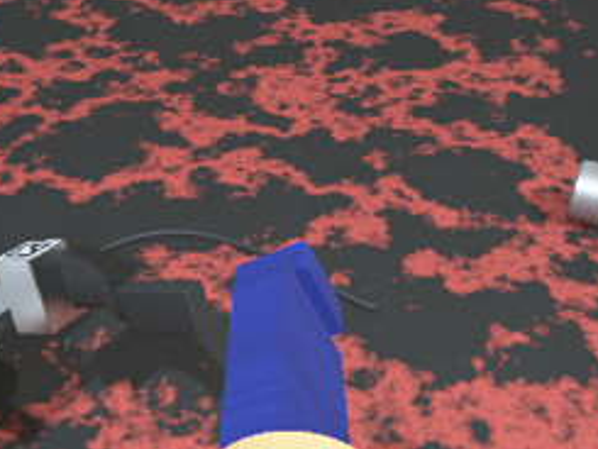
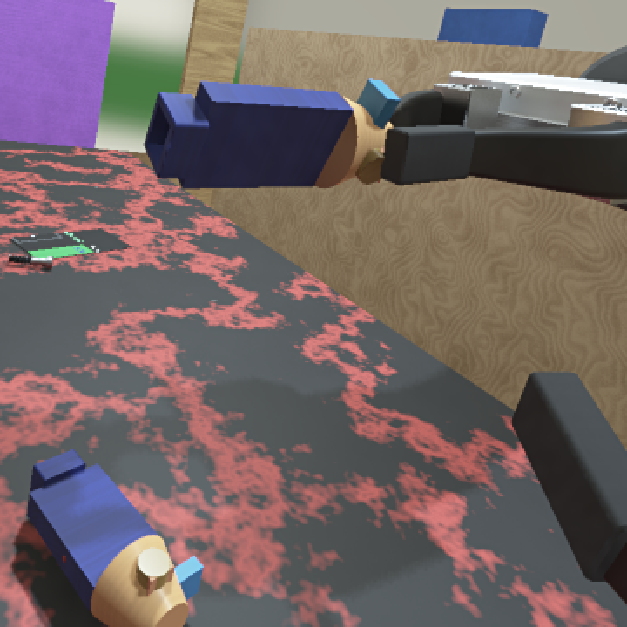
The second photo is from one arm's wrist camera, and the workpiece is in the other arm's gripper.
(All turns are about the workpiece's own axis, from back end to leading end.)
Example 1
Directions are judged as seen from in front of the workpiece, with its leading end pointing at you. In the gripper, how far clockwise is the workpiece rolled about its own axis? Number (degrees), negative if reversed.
26
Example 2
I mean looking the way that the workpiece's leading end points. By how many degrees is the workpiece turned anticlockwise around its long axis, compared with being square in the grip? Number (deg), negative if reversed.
26
